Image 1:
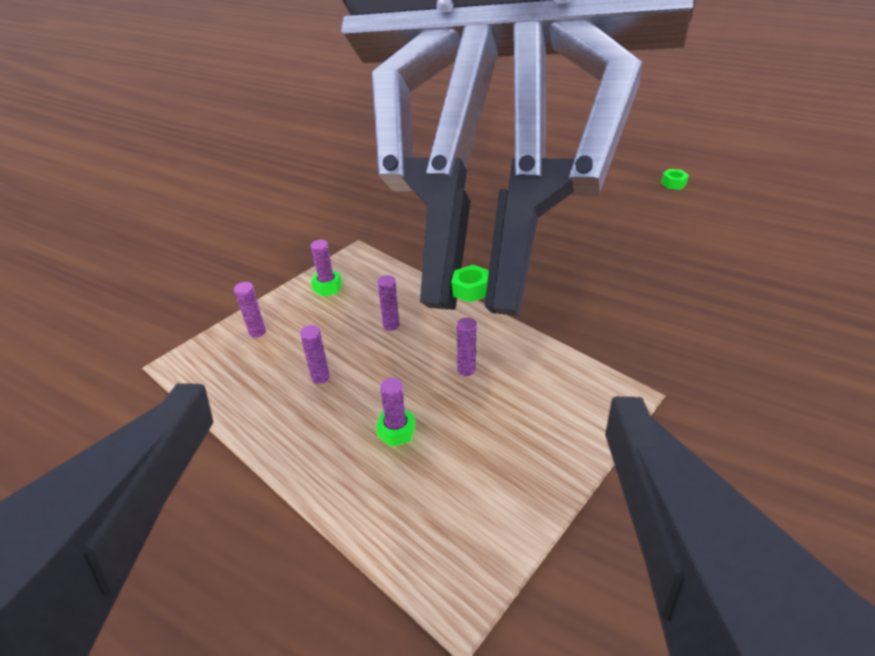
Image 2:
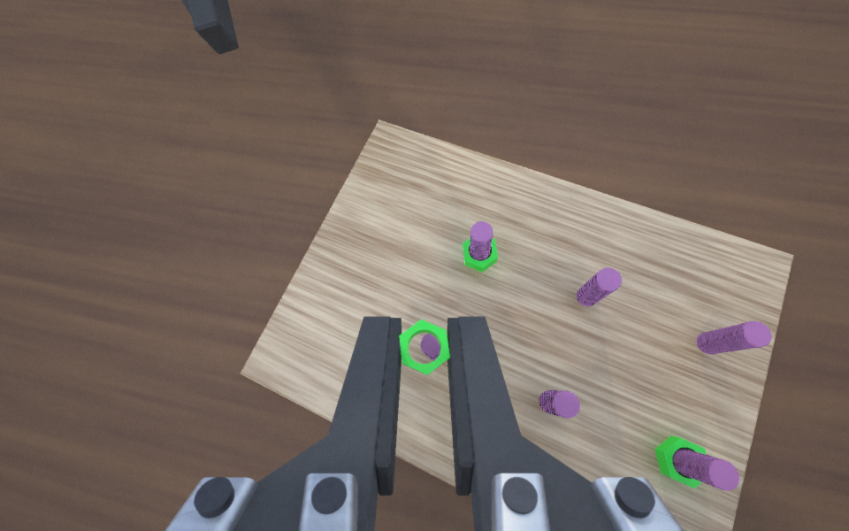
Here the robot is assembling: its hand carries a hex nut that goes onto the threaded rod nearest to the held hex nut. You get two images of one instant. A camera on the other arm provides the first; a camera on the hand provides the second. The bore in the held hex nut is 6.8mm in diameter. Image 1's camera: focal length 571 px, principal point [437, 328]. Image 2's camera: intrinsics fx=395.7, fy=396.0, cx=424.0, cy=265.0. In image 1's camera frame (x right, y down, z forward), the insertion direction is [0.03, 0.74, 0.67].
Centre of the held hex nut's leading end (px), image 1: [472, 291]
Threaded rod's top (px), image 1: [466, 323]
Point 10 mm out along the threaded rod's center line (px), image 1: [467, 296]
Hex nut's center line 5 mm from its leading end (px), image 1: [470, 276]
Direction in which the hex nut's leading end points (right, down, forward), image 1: [0.12, 0.76, 0.64]
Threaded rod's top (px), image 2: [432, 344]
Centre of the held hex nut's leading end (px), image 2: [424, 348]
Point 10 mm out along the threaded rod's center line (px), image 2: [428, 339]
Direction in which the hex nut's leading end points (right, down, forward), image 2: [0.00, 0.29, 0.96]
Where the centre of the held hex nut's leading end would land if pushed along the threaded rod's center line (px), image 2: [428, 352]
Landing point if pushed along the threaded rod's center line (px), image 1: [471, 319]

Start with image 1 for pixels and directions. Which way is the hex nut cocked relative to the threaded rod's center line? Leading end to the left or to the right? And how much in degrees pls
6° right

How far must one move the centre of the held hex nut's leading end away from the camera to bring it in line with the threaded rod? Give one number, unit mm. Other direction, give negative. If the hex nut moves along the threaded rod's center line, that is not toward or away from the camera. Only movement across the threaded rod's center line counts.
-1.8

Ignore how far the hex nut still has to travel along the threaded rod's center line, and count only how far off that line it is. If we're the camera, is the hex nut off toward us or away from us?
away from us

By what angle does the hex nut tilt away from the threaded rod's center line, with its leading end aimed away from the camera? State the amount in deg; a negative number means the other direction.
-2
